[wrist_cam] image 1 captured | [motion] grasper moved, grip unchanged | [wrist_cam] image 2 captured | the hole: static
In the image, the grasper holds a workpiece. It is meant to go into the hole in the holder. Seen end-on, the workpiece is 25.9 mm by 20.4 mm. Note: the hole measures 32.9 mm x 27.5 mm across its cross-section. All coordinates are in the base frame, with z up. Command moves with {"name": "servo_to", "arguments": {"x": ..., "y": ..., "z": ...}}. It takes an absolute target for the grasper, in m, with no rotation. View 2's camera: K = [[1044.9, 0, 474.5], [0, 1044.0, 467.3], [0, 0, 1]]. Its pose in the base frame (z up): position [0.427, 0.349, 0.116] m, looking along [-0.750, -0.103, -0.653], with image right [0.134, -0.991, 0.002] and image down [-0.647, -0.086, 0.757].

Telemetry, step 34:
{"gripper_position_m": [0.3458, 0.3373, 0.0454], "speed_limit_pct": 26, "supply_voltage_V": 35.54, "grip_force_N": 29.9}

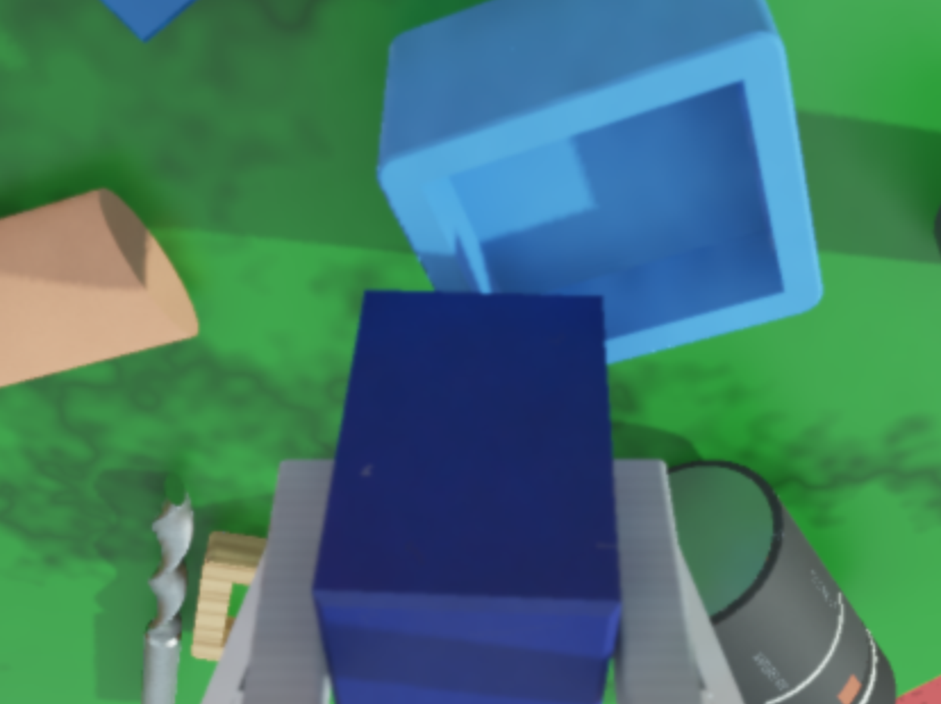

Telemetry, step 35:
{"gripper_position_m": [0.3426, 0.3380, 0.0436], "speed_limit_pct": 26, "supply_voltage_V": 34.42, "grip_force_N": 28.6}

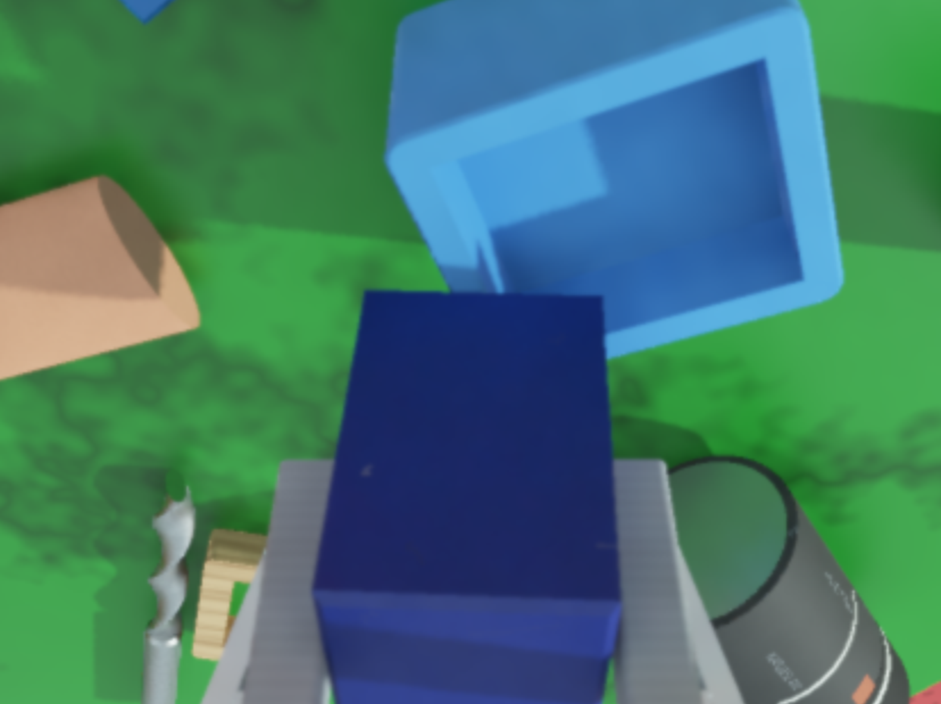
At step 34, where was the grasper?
[0.3458, 0.3373, 0.0454]

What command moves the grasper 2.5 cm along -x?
{"name": "servo_to", "arguments": {"x": 0.3176, "y": 0.3380, "z": 0.0436}}
